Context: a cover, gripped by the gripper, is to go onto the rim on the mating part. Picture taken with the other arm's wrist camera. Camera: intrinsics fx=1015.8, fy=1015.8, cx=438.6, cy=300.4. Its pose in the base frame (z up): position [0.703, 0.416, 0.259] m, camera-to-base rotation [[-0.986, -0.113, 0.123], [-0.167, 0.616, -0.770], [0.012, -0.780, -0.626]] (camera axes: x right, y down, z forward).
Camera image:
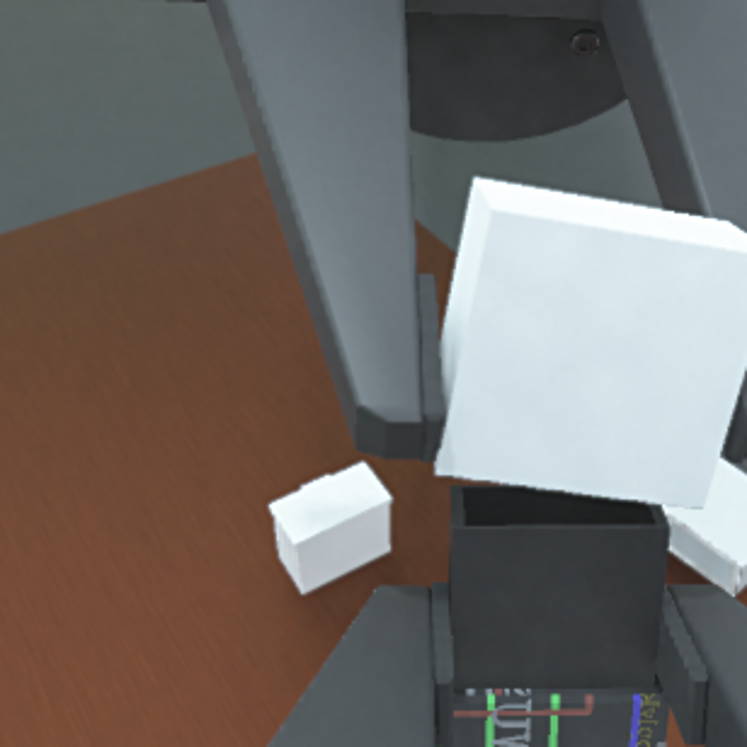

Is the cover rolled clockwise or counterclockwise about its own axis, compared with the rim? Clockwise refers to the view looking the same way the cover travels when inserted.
counterclockwise

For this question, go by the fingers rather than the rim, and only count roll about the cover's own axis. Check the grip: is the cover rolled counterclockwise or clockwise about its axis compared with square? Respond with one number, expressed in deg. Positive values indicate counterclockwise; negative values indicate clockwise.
0

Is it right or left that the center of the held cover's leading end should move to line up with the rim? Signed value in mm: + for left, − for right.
-0.1

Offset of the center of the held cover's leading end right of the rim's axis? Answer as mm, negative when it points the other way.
-0.1

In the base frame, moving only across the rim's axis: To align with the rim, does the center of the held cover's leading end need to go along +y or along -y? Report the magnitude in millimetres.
1.8 mm +y

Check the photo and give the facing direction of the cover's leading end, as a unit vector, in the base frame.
[0.12, 0.38, -0.92]

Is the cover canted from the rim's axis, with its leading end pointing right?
no

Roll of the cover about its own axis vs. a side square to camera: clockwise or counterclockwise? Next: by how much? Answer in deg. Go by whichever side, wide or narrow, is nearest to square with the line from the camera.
17° counterclockwise

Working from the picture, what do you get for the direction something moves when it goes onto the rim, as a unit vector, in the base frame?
[-0.05, 0.30, -0.95]

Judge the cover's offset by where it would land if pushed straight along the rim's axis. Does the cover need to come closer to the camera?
Yes.

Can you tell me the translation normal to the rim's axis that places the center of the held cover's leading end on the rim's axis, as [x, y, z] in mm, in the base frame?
[-0.1, 1.8, 0.6]

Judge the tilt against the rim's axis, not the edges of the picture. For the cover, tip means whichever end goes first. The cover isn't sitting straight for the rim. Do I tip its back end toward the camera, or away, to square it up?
Toward

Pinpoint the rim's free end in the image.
[556, 506]

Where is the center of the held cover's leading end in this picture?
[558, 462]

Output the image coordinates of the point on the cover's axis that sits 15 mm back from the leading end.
[590, 332]

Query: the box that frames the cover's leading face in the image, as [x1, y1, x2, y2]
[425, 417, 702, 511]

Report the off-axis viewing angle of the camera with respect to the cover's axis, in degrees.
65

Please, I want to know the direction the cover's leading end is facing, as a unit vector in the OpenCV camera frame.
[-0.19, 0.94, 0.30]

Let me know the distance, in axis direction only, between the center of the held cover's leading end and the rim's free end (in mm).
4.2

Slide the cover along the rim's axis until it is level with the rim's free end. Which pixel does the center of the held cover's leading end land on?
[556, 496]

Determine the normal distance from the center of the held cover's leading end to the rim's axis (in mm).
1.9
